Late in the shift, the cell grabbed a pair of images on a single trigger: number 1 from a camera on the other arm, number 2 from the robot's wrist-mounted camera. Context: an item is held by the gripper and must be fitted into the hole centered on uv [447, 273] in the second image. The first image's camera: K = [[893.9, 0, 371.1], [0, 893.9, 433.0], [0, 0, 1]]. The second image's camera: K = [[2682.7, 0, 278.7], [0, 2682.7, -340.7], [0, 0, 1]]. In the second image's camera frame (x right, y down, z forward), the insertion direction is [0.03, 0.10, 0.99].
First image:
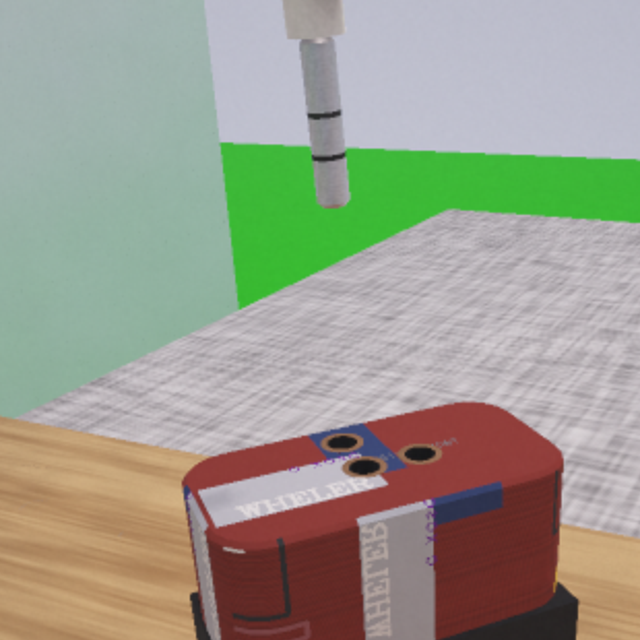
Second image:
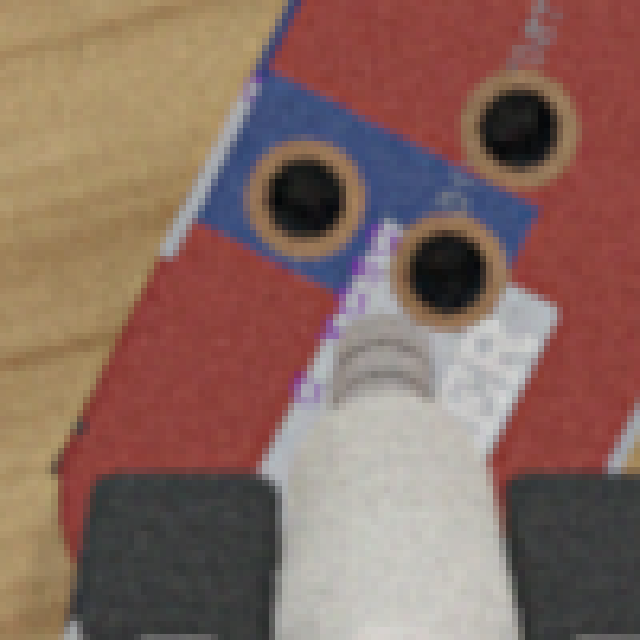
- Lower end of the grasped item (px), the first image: [334, 205]
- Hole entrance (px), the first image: [364, 467]
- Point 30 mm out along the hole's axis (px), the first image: [357, 334]
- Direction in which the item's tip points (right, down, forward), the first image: [0.08, 0.87, 0.49]
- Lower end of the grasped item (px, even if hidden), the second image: [382, 359]
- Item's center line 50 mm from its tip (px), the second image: [394, 625]
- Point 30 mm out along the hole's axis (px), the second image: [460, 327]
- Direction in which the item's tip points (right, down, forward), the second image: [0.03, 0.03, 1.00]
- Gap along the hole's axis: 54 mm
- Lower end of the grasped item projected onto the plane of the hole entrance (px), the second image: [379, 253]
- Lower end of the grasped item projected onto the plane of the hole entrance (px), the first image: [349, 457]
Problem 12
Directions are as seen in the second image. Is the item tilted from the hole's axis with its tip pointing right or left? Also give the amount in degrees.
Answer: 0°
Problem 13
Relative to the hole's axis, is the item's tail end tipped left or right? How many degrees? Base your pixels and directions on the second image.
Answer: 0°
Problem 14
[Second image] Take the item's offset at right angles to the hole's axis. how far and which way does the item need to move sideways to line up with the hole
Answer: 6 mm right
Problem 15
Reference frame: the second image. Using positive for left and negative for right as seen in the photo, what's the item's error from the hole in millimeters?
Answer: +6 mm
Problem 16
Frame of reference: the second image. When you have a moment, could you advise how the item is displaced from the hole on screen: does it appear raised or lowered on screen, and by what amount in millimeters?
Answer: Raised, 2 mm
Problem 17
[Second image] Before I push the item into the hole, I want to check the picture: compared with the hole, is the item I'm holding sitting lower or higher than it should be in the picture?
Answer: higher
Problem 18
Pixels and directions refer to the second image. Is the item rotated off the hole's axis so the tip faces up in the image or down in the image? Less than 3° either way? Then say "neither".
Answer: Up
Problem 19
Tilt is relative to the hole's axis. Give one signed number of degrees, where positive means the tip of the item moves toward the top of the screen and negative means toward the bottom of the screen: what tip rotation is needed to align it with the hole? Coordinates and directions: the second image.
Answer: -4
